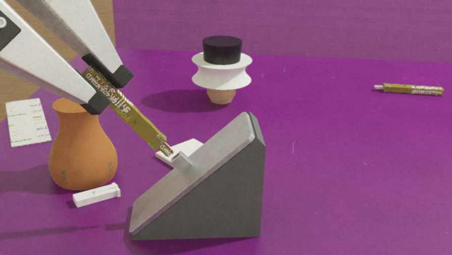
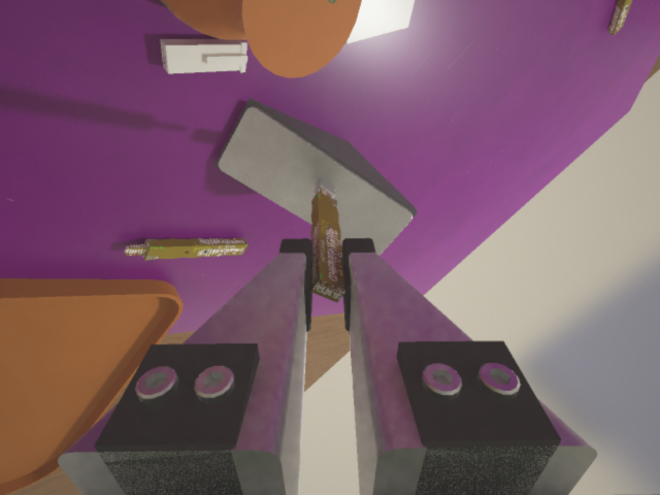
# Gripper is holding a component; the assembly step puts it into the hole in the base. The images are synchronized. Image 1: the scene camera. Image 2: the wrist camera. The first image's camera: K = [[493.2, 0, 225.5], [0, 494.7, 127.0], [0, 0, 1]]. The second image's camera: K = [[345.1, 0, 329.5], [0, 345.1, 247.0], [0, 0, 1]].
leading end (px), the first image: [171, 154]
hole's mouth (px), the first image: [175, 156]
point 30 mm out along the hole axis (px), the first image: [138, 122]
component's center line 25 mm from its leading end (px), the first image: [141, 125]
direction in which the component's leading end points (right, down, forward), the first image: [0.63, 0.68, 0.38]
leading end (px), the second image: [323, 192]
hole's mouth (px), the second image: [324, 194]
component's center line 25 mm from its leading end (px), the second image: [325, 218]
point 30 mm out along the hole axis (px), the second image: [324, 225]
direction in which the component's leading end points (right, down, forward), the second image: [-0.04, -0.54, 0.84]
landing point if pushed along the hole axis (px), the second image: [323, 190]
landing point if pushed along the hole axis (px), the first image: [173, 156]
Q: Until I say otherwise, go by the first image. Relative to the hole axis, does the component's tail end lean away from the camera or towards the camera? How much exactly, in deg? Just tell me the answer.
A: 1° towards
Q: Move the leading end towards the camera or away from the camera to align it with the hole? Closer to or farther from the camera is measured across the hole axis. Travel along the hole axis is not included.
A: towards
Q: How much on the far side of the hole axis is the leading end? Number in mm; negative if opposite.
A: 1.8
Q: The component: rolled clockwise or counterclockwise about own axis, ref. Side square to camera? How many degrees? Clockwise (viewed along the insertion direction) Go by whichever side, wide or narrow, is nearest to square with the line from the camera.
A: Unclear from this view: probably between 33° clockwise and 18° counterclockwise. I'd look again from closer, or from another side.
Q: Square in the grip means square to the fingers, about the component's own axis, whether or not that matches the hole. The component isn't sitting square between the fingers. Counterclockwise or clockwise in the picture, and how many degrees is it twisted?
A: Clockwise, 30°
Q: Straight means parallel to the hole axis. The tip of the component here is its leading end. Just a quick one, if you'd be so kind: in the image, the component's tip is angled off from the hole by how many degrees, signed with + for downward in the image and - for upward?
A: +2°
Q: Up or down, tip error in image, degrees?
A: Down 2°
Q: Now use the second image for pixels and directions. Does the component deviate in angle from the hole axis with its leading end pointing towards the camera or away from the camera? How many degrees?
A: 1° towards
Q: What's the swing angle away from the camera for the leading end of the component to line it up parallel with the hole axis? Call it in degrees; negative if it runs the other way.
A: 1
